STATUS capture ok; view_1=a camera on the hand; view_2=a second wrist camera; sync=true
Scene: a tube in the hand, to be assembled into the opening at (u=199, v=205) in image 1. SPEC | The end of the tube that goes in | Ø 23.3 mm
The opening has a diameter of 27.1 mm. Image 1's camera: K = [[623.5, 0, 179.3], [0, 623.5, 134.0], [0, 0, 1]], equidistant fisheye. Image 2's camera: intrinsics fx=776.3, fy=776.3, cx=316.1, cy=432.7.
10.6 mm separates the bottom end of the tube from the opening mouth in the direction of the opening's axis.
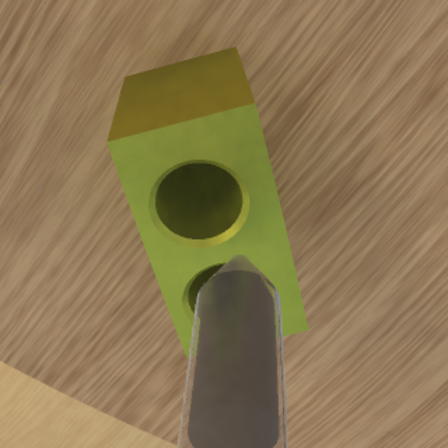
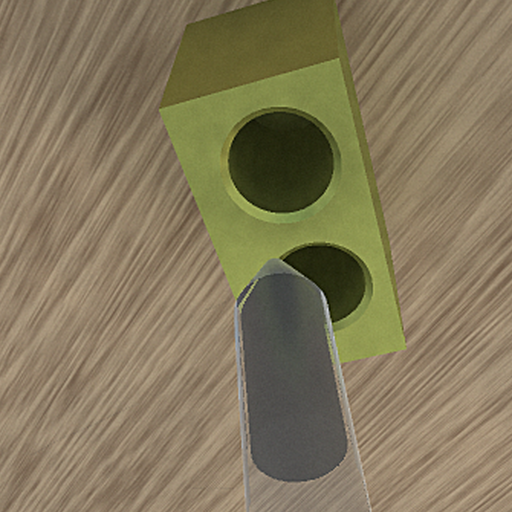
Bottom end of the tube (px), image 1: (239, 262)
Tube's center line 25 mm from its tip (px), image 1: (238, 313)
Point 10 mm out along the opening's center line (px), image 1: (200, 222)
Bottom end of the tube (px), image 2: (274, 267)
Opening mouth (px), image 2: (319, 290)
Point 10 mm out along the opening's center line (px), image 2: (319, 310)
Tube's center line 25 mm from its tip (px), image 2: (282, 323)
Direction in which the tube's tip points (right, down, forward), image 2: [-0.11, -0.69, 0.71]
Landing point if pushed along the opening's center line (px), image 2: (275, 246)
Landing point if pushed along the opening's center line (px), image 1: (236, 243)
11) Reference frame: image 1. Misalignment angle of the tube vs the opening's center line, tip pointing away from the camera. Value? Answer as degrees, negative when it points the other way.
+1
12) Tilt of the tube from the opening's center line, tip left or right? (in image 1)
Right
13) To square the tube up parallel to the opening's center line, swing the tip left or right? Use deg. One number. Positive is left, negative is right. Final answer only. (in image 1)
+6
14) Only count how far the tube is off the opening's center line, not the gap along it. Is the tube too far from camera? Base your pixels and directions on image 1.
Yes
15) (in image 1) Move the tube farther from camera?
No
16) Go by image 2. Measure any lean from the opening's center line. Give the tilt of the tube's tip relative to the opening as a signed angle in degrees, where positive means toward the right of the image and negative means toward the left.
-6°
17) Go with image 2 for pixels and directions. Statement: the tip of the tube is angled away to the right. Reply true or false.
false
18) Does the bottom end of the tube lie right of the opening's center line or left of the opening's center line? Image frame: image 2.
Left
